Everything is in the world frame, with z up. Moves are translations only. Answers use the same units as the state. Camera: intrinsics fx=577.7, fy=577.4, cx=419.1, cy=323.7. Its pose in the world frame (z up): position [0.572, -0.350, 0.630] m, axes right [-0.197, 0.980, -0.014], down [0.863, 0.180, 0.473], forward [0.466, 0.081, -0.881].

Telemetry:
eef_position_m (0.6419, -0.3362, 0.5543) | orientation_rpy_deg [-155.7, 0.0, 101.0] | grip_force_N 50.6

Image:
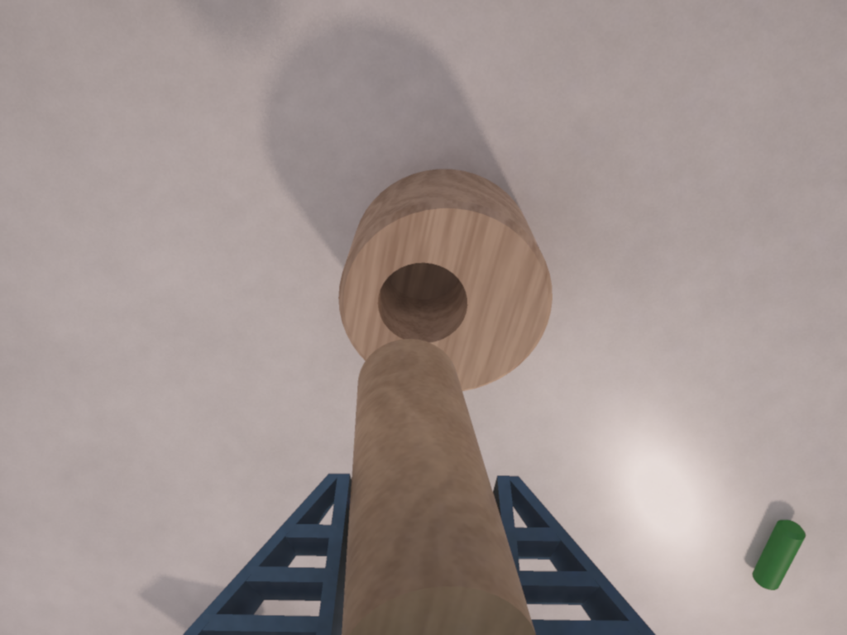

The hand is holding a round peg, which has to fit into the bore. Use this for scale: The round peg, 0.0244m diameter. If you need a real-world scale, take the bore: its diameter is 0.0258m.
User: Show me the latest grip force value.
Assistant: 50.6 N

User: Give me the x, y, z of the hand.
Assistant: (0.6419, -0.3362, 0.5543)

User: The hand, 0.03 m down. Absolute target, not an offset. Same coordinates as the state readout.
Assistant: (0.6419, -0.3362, 0.5243)

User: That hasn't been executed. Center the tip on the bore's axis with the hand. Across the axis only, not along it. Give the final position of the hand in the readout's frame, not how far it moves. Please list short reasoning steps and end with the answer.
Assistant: Now at (0.6419, -0.3362, 0.5543)
Move by (-0.0064, 0.0020, 0.0000)
x: 0.6419 - 0.0064 = 0.6355
y: -0.3362 + 0.0020 = -0.3342
z: 0.5543 + 0.0000 = 0.5543
Answer: (0.6355, -0.3342, 0.5543)
